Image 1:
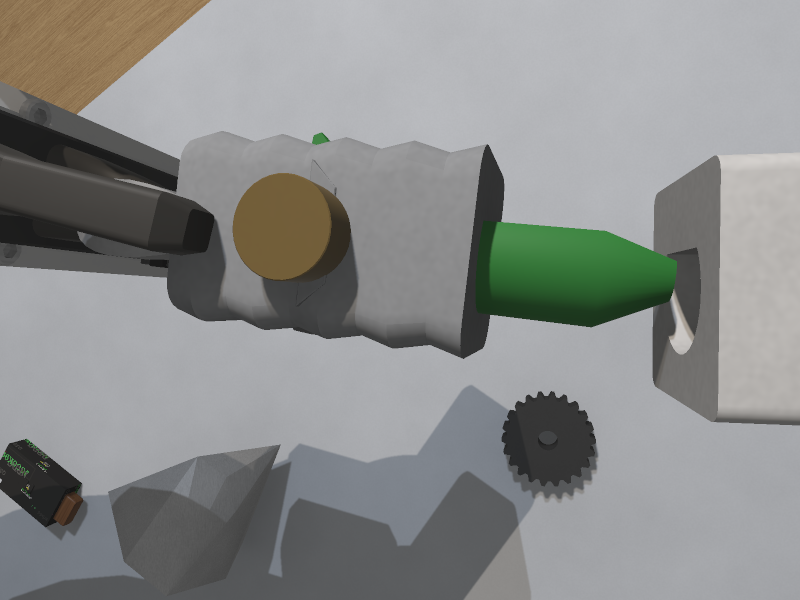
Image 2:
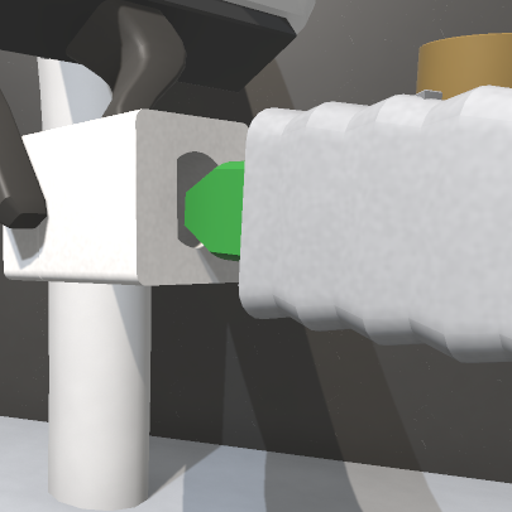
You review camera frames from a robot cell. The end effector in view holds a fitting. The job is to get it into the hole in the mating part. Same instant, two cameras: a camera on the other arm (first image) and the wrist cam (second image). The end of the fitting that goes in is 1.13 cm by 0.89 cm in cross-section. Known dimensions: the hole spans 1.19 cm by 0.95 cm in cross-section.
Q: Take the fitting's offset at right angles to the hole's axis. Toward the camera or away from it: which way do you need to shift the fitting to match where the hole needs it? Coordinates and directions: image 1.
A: Toward

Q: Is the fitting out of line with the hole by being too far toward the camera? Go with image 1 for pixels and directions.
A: No

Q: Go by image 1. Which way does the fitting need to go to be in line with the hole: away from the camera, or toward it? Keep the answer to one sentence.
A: It needs to go toward the camera.

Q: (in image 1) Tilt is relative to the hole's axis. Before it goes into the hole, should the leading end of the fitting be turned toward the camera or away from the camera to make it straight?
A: away

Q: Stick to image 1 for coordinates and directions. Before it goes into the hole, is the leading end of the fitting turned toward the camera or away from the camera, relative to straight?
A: toward

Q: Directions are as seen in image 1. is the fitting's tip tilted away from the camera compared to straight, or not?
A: no

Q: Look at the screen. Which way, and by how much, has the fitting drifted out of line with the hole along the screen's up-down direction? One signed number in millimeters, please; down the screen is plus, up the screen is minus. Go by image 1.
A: -1.2 mm

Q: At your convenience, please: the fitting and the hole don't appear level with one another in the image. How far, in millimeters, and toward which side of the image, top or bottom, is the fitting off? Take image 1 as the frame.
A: Toward the top, 1.2 mm

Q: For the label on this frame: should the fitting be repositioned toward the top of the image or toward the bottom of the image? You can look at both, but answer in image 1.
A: Bottom

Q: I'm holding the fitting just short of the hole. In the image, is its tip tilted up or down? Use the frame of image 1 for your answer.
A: Down

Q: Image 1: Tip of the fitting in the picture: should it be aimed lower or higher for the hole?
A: higher

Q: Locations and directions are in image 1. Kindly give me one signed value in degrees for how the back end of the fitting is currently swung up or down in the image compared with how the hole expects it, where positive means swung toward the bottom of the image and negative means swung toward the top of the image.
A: -6.2°
